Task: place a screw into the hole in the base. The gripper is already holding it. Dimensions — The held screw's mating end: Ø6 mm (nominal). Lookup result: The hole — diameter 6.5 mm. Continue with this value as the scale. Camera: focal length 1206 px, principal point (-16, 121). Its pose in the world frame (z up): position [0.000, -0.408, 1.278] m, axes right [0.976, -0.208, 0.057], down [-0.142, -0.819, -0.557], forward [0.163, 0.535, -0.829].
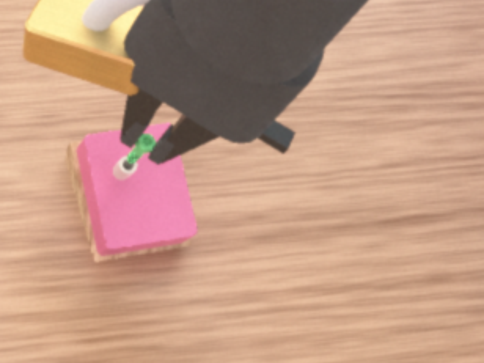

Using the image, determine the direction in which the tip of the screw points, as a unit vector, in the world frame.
[-0.06, 0.25, -0.97]

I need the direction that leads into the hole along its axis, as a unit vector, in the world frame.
[0.00, 0.32, -0.95]

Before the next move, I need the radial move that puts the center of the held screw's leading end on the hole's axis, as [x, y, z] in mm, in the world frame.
[0.7, -0.6, -0.2]

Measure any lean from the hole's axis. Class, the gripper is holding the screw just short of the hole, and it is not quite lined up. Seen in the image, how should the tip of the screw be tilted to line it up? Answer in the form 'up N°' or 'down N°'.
up 4.8°

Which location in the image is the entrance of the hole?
(128, 164)

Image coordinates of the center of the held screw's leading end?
(132, 158)

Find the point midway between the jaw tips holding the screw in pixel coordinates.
(142, 146)

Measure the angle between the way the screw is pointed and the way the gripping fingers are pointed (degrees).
11.5°

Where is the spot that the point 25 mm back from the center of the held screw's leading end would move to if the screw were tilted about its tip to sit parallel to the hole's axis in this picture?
(143, 147)

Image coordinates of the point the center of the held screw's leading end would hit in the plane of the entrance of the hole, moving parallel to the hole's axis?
(126, 163)
